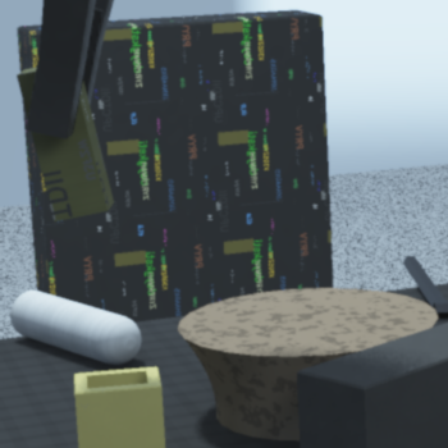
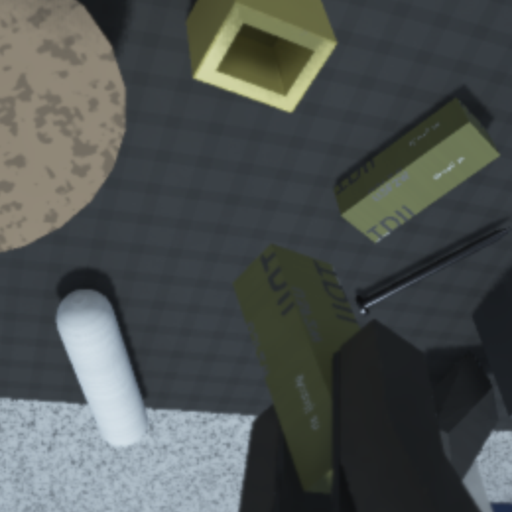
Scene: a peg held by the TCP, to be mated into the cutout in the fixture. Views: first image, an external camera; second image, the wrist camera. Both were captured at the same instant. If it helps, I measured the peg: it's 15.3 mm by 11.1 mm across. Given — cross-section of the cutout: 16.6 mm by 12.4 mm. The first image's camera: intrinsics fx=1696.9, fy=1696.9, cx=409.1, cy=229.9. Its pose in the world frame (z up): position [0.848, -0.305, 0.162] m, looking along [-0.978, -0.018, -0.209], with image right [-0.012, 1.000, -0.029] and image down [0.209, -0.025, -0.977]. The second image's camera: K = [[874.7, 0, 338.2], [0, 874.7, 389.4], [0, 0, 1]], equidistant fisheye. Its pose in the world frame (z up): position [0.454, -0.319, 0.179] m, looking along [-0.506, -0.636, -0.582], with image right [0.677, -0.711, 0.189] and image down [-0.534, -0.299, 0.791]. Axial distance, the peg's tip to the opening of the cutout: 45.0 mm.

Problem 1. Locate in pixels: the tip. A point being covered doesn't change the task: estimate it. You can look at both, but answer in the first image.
(84, 212)

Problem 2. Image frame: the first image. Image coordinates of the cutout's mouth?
(117, 379)

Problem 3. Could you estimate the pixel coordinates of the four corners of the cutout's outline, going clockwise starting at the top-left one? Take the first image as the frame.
(86, 375), (146, 370), (148, 383), (87, 388)

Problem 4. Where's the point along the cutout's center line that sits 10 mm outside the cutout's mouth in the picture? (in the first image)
(114, 344)

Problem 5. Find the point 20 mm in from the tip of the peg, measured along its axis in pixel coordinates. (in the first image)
(67, 143)

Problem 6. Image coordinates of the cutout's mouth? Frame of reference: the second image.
(265, 60)

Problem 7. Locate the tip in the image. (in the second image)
(283, 273)

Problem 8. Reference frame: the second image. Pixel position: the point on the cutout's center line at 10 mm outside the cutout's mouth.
(271, 86)

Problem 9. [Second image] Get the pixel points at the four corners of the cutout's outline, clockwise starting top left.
(243, 22), (315, 51), (285, 96), (215, 71)

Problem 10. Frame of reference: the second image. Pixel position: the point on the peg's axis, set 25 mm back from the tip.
(327, 387)

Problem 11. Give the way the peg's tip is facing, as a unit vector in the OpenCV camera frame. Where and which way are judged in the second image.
[-0.32, -0.82, 0.47]

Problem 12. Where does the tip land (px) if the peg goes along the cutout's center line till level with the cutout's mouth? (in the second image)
(252, 127)

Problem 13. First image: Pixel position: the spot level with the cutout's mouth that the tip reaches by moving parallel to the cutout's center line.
(95, 365)

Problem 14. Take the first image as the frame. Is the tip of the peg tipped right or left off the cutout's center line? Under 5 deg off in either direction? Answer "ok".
right

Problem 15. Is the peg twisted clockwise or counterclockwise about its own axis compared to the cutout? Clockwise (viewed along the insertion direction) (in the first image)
clockwise

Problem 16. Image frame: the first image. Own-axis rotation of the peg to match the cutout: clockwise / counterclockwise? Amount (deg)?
counterclockwise, 11 deg

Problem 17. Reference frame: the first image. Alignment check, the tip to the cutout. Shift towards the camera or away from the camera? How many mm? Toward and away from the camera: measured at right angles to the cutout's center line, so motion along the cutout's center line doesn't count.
towards, 16 mm

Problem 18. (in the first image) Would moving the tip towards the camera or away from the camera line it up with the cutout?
towards

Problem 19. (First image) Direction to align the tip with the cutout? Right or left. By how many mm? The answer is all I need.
right, 6 mm

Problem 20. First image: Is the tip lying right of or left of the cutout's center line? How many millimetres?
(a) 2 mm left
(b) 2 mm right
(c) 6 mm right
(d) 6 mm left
d

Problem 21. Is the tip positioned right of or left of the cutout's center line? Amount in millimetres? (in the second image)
left, 6 mm

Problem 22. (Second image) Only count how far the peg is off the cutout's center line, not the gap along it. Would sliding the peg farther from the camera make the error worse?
Yes
